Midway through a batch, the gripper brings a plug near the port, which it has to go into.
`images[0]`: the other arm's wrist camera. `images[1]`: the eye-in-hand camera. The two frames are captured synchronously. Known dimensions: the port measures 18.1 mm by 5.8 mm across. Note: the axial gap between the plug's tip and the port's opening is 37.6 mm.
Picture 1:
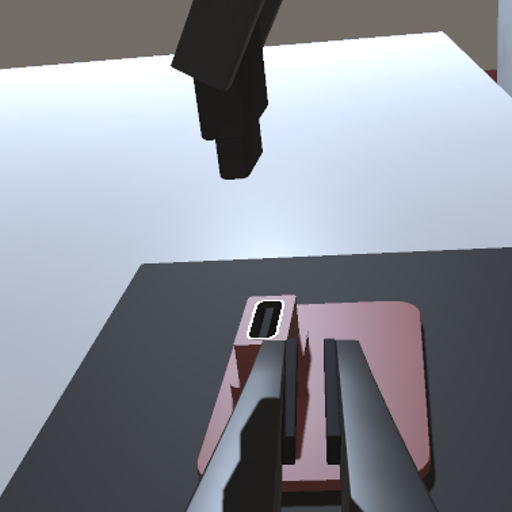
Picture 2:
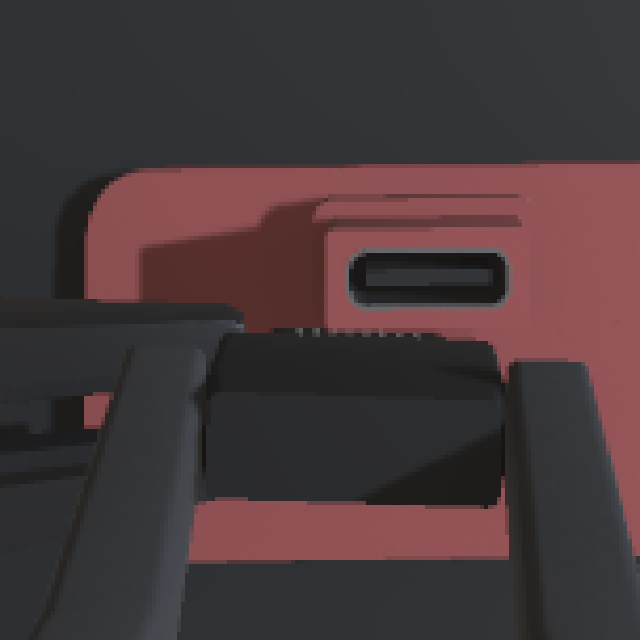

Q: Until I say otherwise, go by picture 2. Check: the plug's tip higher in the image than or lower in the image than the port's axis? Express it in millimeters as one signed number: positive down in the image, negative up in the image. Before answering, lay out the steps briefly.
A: Tip at [356, 361], port at [428, 278]
Gap along the axis ≈ 37.6 mm
Pushed straight in, it lands at [359, 283]
Its miss has a component of 4.2 px down in the image
Scale that way ≈ 9.11 px/mm
Offset = 4.2 / 9.11 = 0.5 mm
So: +0.5
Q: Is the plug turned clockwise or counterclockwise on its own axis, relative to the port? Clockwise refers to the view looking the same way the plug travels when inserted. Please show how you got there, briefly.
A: Across its tip, its midline runs from [261, 358] to [452, 365]
Matched to the port, that would run from [261, 362] to [452, 360]
So it's rolled about 3° clockwise
So: clockwise
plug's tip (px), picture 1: [242, 165]
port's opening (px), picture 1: [266, 318]
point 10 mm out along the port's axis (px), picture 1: [261, 277]
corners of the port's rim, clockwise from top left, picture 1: [258, 301], [283, 300], [274, 337], [247, 338]
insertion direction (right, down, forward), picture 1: [0.07, 0.88, 0.46]
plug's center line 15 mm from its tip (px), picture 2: [355, 403]
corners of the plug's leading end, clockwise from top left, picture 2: [262, 326], [453, 333], [451, 396], [259, 389]
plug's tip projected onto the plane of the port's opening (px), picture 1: [263, 335]
